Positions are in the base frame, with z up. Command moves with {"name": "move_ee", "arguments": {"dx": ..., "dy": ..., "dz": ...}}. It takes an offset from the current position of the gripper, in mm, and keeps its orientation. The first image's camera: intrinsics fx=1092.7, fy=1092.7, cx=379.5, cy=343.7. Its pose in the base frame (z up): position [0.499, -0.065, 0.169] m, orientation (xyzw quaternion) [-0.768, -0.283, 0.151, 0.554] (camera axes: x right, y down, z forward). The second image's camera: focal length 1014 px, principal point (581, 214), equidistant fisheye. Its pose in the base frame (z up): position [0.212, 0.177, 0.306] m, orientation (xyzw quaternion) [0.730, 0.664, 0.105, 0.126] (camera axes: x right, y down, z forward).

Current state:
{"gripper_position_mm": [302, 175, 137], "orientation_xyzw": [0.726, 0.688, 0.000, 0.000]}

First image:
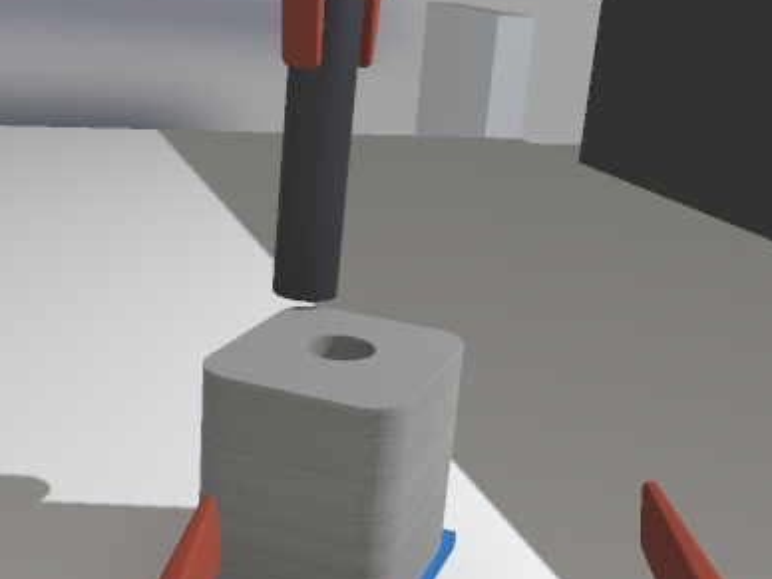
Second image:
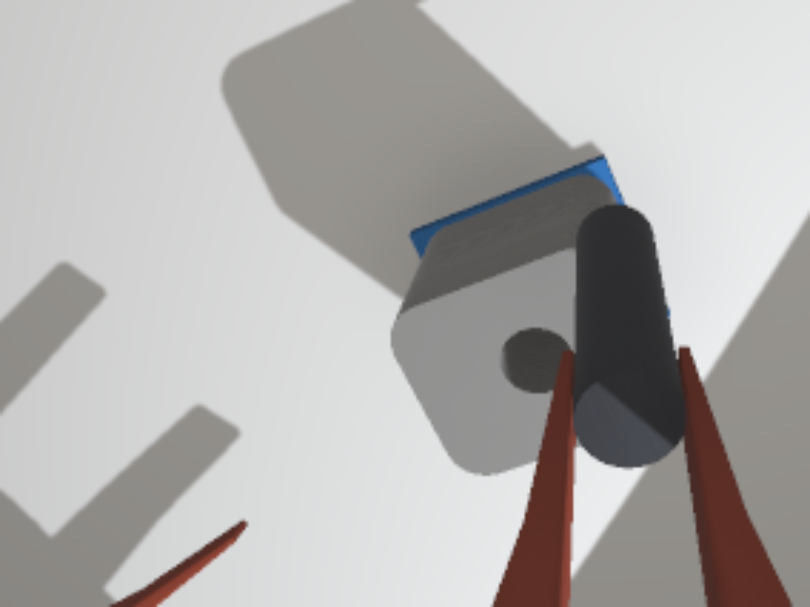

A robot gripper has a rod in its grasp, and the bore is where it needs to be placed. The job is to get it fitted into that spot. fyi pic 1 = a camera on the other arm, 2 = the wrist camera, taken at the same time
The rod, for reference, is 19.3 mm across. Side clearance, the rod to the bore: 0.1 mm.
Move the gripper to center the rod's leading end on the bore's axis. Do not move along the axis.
{"name": "move_ee", "arguments": {"dx": 33, "dy": -23, "dz": 0}}

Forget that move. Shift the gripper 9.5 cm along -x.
{"name": "move_ee", "arguments": {"dx": -95, "dy": 0, "dz": 0}}
